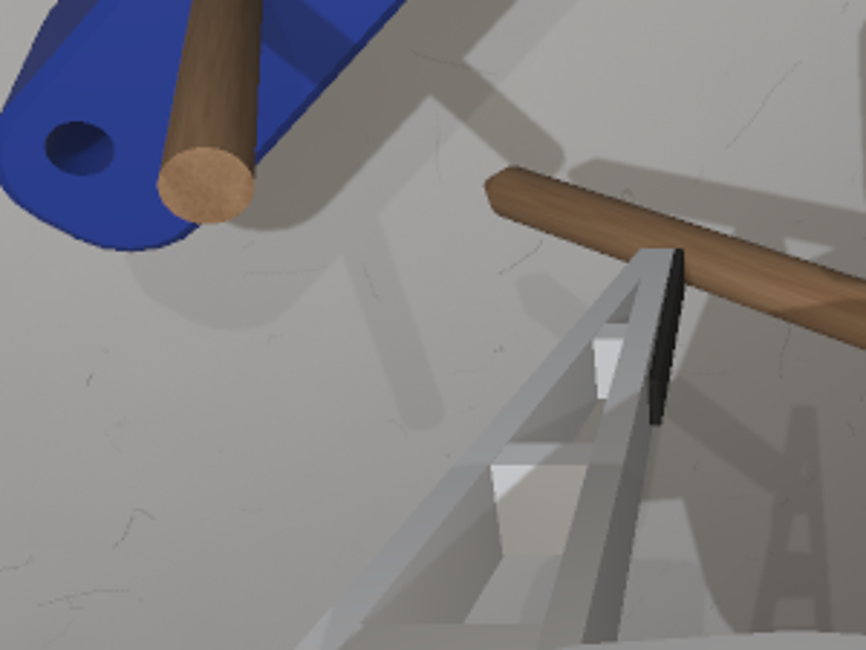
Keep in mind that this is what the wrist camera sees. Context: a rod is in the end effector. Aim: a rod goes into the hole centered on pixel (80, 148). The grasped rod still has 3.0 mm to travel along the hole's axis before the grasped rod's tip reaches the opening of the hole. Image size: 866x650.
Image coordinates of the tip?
(489, 184)
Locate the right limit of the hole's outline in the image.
(114, 149)
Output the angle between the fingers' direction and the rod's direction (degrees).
52 degrees
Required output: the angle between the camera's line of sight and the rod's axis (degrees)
41 degrees
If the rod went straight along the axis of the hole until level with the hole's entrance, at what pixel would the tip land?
(487, 175)
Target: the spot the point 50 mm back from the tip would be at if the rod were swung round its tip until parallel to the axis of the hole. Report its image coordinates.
(548, 382)
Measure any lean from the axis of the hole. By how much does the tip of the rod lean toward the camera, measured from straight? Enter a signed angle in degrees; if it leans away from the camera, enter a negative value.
-13°
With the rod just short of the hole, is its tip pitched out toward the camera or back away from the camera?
Back away from the camera
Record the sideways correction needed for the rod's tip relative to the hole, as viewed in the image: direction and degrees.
Right, 30°
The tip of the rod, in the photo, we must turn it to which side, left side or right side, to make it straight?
right
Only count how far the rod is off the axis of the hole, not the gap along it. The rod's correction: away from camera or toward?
Toward the camera.
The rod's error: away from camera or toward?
Away from the camera.
